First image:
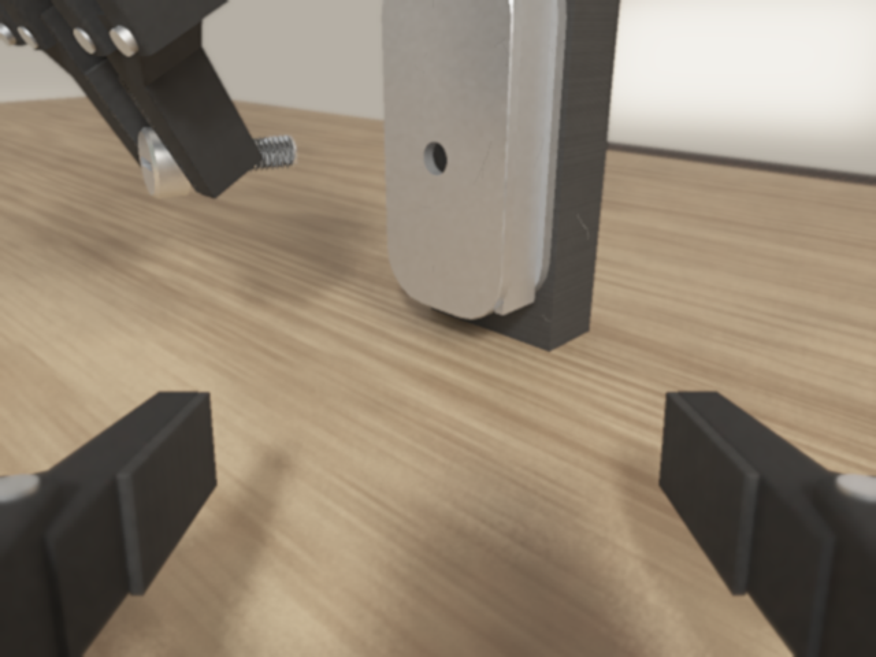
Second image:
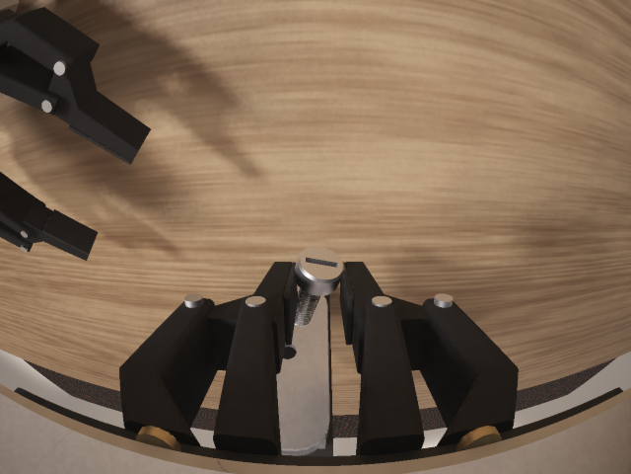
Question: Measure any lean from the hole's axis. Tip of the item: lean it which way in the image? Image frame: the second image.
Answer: Right

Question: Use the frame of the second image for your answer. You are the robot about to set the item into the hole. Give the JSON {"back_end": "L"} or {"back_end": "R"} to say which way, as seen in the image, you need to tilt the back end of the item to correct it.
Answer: {"back_end": "L"}

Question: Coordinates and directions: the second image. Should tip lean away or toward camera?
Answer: toward

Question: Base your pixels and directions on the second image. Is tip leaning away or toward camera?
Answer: away

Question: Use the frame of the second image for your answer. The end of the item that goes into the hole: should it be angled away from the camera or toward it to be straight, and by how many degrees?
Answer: Toward the camera, 3°

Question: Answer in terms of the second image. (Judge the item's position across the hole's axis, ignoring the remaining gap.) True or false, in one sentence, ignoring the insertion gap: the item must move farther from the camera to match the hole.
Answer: True, it must move farther from the camera.

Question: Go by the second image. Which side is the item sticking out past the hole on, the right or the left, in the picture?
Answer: right
